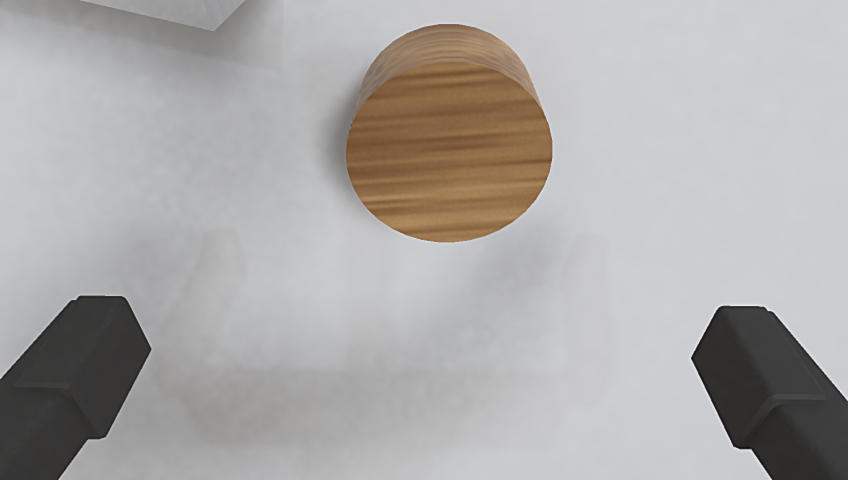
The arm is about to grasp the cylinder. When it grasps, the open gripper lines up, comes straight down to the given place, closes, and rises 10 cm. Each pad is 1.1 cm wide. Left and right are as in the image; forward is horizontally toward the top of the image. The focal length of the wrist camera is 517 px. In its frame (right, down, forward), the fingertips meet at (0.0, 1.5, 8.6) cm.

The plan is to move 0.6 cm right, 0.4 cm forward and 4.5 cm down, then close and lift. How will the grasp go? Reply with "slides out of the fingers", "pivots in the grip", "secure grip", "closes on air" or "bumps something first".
secure grip

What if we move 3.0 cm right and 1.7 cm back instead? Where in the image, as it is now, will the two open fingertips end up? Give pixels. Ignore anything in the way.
(335, 386) and (834, 394)

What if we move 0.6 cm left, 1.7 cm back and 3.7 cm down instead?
(205, 253) and (589, 259)
